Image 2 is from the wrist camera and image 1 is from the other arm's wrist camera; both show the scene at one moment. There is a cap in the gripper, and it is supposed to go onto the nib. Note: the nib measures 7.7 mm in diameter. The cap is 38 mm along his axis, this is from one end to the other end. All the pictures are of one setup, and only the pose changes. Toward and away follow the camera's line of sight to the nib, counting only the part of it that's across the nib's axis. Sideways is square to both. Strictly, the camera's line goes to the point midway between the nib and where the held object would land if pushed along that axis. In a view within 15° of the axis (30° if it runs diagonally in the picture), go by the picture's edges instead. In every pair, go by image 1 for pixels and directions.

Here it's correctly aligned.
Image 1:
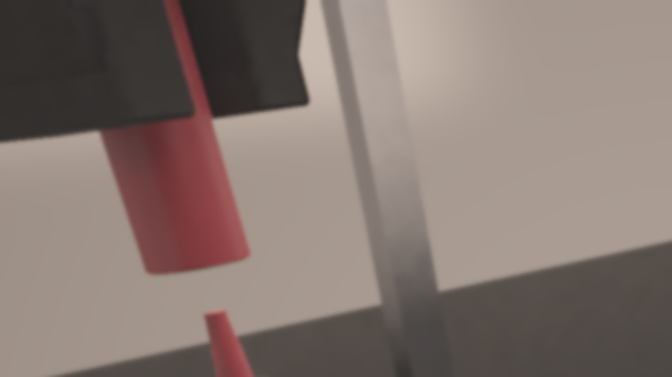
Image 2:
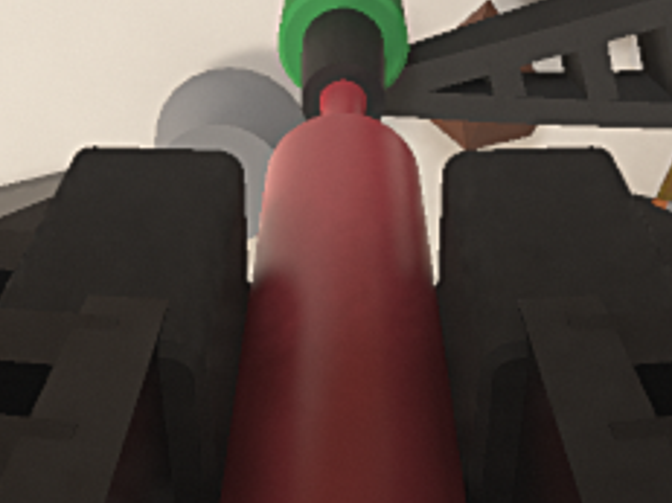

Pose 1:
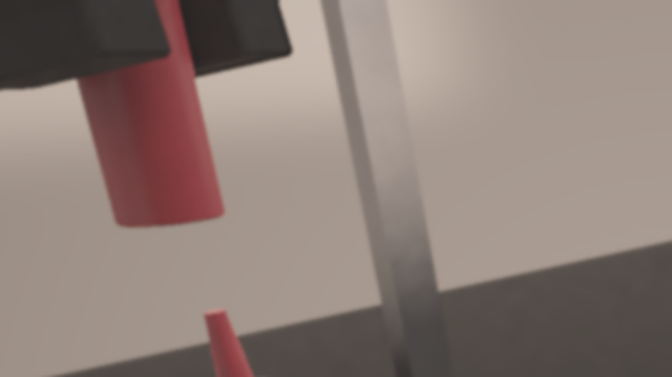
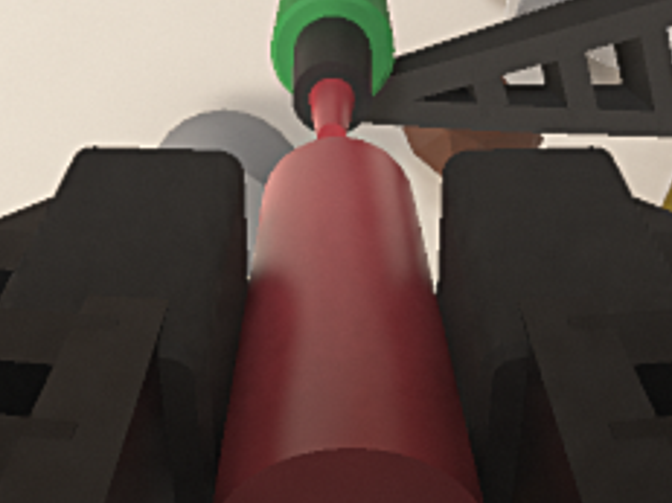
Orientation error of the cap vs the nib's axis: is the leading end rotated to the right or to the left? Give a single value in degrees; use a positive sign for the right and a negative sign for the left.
-3
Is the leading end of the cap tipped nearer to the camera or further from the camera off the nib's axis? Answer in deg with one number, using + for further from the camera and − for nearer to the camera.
3
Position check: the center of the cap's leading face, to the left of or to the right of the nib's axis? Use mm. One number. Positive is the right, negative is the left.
-1.3

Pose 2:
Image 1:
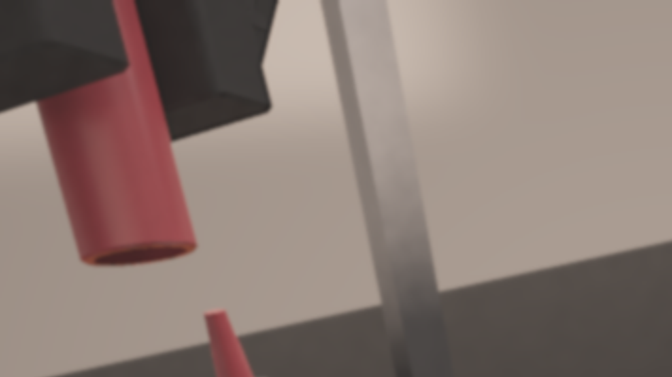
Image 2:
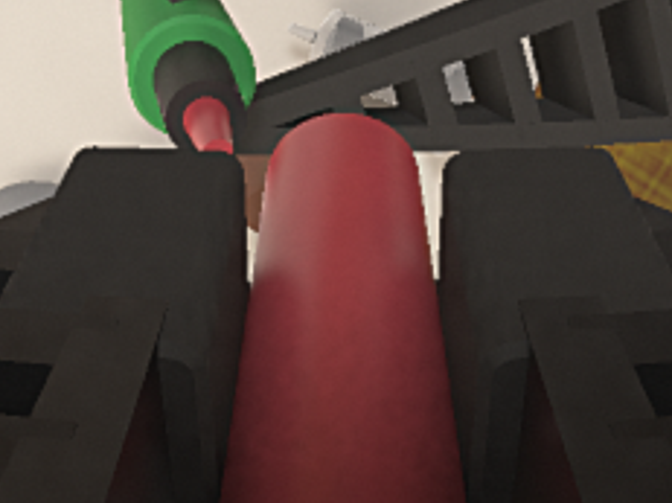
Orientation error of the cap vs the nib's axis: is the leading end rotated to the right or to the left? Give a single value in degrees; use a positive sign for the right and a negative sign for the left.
-3
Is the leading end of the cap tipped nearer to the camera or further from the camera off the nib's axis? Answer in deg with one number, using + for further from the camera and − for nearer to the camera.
-15
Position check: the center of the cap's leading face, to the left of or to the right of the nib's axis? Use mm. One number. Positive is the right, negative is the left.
-5.1
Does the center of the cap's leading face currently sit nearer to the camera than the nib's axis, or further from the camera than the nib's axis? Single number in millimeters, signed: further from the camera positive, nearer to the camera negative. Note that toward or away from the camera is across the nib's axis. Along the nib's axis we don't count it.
-6.1

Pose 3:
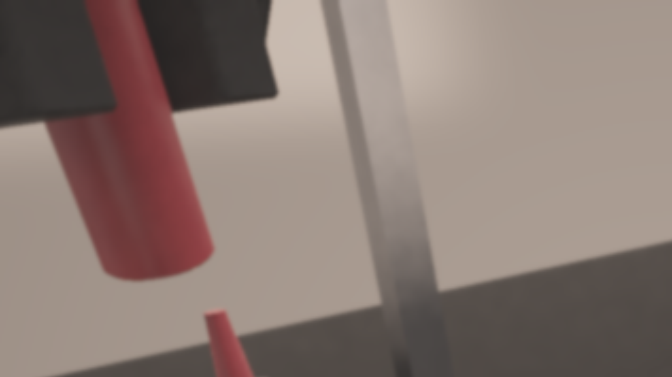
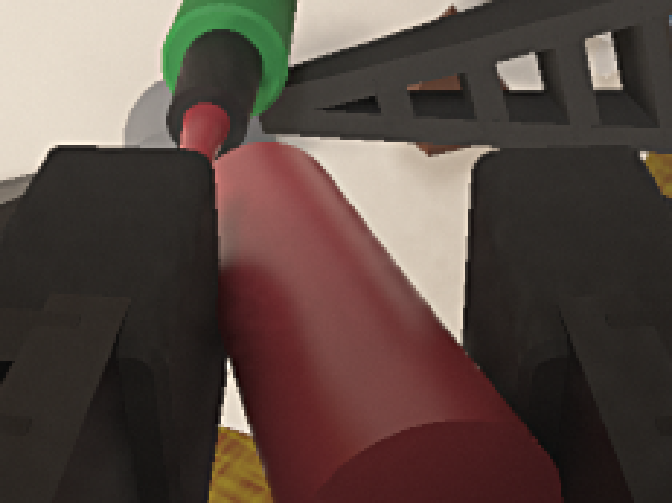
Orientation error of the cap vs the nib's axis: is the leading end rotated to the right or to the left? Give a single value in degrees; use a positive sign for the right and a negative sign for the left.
1
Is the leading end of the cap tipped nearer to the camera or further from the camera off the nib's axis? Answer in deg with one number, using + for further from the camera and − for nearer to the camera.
17
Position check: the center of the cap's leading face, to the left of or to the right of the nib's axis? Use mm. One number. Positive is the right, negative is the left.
-3.5
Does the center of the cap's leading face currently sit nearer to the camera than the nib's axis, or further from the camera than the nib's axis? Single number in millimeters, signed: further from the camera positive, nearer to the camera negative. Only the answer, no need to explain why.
-4.8

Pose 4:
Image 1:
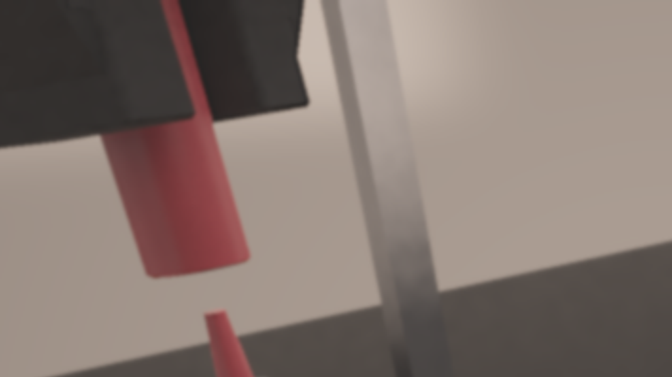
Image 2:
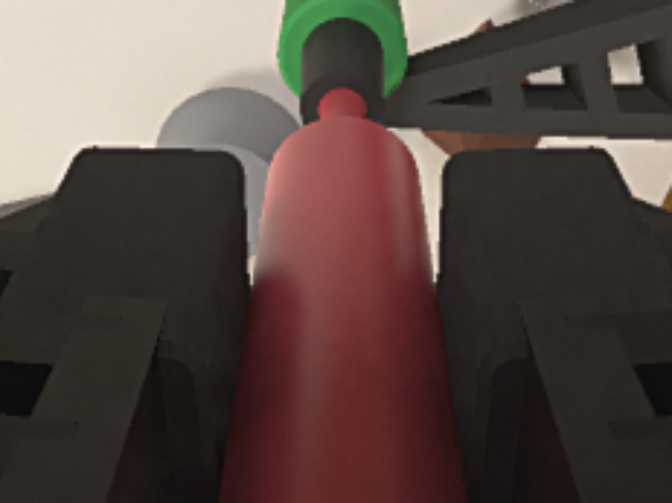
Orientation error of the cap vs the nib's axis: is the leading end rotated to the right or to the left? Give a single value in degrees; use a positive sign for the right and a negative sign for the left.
0
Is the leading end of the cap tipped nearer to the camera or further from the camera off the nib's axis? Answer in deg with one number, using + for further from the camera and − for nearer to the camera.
0
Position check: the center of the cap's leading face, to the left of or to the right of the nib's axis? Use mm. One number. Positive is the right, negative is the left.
-0.1
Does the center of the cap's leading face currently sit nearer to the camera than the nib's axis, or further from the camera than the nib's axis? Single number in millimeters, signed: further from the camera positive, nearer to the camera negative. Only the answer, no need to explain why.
-0.1

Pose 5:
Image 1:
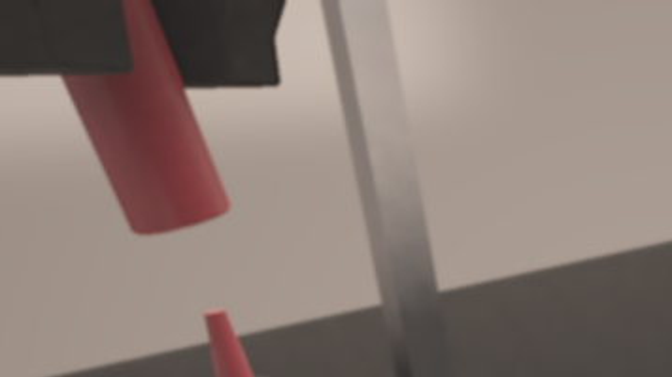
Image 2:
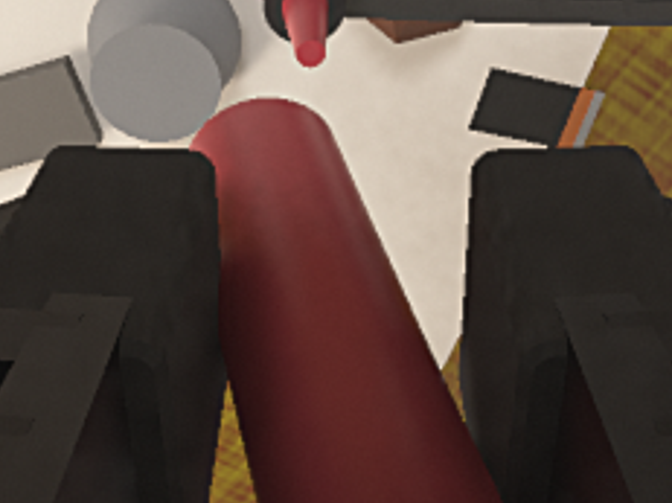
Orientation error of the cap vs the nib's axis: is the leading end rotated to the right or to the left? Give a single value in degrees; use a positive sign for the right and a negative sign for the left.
6
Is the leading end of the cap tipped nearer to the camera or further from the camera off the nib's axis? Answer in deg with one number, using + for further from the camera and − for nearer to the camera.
7
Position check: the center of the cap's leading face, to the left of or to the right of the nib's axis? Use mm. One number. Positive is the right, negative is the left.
-0.3
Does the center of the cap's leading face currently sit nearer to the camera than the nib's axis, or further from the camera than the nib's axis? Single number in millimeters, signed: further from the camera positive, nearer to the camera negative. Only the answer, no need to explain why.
5.3
